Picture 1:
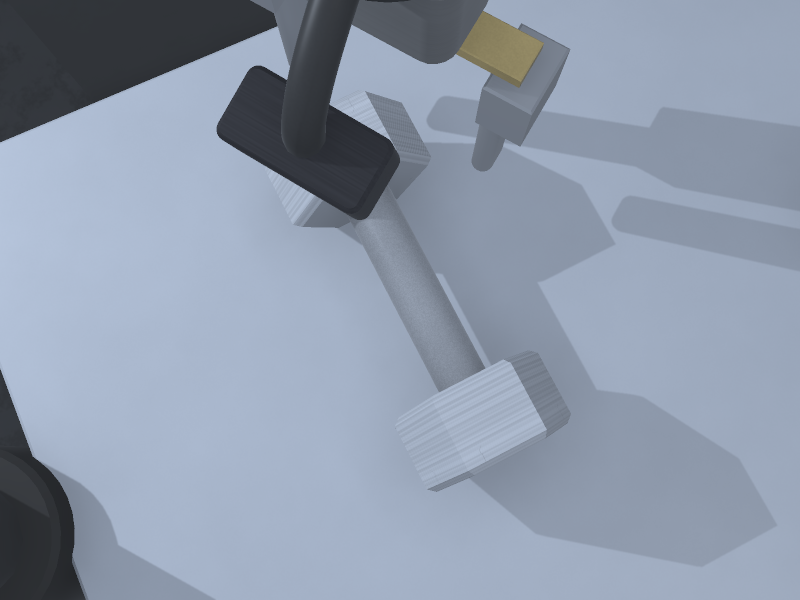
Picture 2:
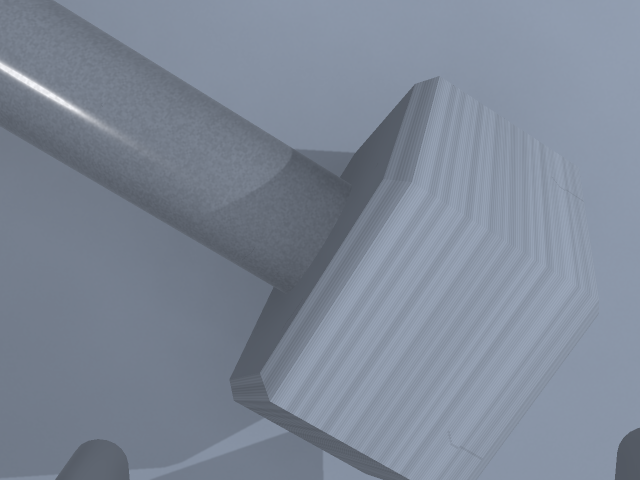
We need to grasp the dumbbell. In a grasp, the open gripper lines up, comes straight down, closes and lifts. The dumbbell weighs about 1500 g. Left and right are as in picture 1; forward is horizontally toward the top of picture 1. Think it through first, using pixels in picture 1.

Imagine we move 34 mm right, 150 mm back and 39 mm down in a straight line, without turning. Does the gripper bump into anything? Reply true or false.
Path of the gripper's tip: (394, 102) to (464, 426)
Height above the table: 43 mm to 4 mm
After 31 mm, a finger hits the dumbbell at (311, 113).
Answer: true
